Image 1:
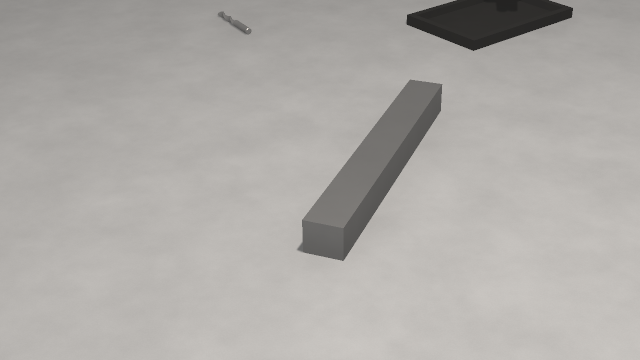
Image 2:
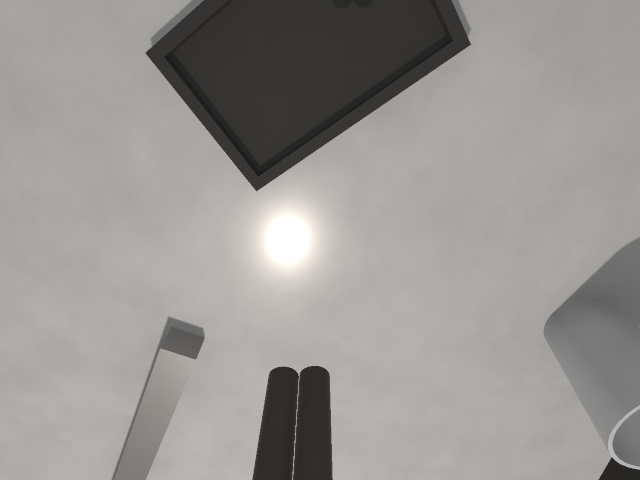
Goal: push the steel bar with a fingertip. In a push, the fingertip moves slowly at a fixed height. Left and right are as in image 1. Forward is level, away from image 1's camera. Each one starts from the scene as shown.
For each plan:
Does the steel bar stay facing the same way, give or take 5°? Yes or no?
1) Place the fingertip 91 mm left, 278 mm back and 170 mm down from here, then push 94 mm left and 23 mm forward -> No
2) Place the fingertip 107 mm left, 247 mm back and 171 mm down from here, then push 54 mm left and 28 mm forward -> No
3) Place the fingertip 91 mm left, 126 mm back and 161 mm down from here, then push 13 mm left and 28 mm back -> Yes
